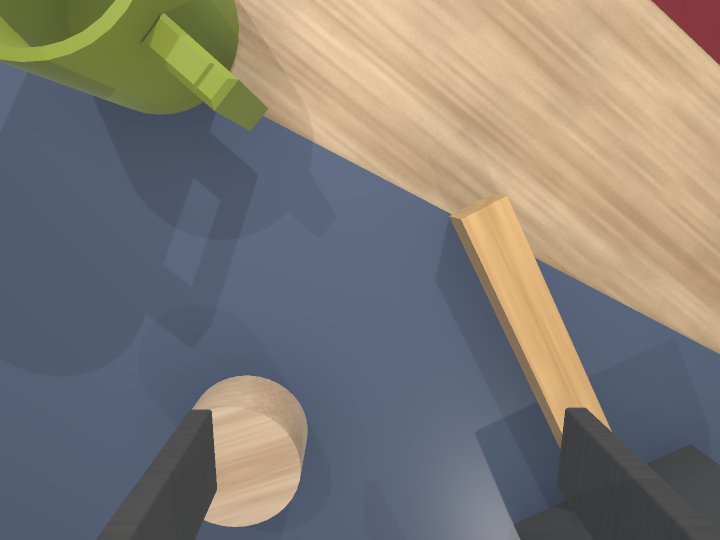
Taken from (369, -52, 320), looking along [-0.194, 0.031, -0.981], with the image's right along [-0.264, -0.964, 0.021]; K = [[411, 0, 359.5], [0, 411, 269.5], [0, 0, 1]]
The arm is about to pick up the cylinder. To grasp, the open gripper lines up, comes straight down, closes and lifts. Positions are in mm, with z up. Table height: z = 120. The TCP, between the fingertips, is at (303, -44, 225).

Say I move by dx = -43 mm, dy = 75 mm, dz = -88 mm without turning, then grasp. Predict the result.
It's held firmly, and lifts cleanly.
